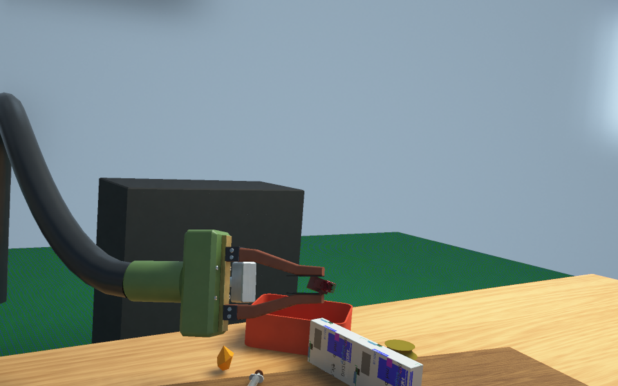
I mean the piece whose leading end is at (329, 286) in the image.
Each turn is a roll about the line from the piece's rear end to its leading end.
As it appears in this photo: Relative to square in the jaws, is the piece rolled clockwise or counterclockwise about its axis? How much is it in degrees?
19° clockwise

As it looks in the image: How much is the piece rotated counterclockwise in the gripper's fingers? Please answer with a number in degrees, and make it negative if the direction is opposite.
-19
